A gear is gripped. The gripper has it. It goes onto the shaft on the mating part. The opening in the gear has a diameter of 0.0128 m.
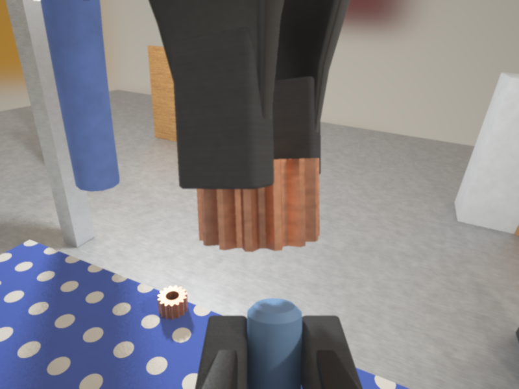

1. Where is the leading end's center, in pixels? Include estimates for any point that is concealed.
(259, 236)

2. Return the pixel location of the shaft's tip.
(274, 305)

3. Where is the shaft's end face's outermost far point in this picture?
(274, 298)

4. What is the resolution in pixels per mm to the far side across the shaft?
1.6

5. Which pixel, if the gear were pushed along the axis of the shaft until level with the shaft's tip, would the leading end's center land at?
(259, 301)

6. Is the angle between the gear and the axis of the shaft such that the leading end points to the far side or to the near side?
far side

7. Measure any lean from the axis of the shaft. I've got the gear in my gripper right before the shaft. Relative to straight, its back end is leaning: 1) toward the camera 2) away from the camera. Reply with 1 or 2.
1

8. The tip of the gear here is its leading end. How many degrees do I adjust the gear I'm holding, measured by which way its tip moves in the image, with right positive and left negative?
-2°

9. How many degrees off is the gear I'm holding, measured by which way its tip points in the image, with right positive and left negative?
2°

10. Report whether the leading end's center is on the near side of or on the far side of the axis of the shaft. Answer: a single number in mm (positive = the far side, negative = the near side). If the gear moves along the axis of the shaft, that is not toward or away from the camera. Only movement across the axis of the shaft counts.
2.1

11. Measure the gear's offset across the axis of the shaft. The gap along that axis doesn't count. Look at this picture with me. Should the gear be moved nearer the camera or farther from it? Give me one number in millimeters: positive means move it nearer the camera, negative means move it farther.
+2.1 mm
